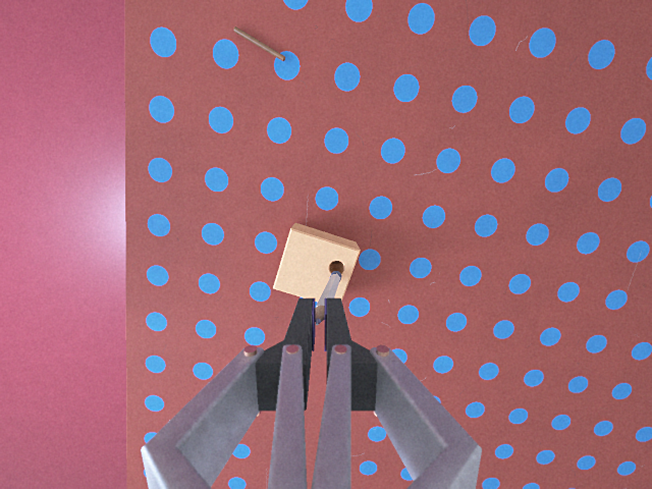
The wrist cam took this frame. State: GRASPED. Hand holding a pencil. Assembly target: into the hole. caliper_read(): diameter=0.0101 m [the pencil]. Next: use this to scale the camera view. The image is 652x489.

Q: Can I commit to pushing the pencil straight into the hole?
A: Not yet. Tilt the pencil's tail end 7° right and 7° to the far side, pivoting on its leading end. Move the pencil 7 mm to the near side. Then guide it straight in.

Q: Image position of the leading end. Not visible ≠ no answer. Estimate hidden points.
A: (336, 275)

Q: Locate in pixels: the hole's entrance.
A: (336, 268)

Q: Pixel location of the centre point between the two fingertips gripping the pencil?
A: (320, 314)

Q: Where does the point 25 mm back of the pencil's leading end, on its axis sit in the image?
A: (333, 283)

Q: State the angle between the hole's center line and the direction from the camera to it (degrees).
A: 18

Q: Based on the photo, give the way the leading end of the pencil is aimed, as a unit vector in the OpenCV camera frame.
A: [0.14, -0.12, 0.98]

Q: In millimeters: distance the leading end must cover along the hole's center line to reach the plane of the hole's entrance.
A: Can't tell exactly at this size: probably 0 to 13 mm. A closer look would settle it.

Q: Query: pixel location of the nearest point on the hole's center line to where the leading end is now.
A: (336, 268)

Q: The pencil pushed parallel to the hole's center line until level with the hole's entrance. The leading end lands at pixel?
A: (336, 275)

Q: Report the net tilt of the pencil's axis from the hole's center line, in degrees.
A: 10
